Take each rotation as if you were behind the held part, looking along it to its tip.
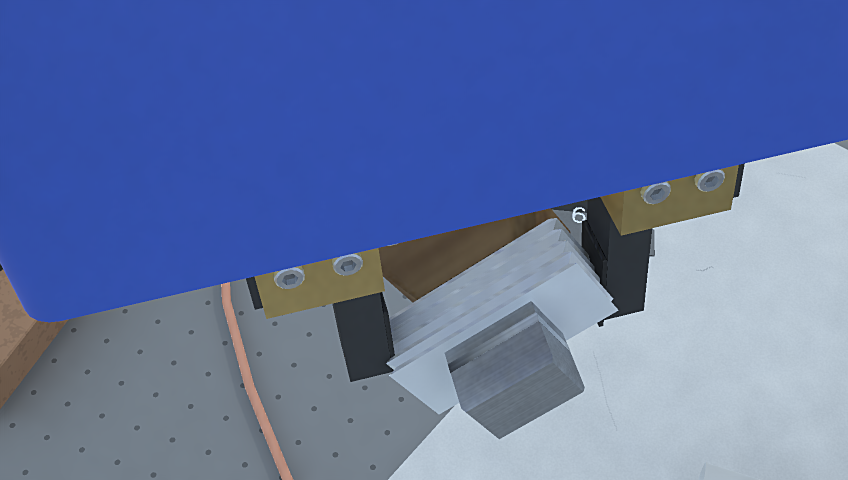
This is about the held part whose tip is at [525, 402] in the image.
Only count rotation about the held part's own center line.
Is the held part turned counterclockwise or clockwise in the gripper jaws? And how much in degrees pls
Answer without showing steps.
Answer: 29 deg clockwise
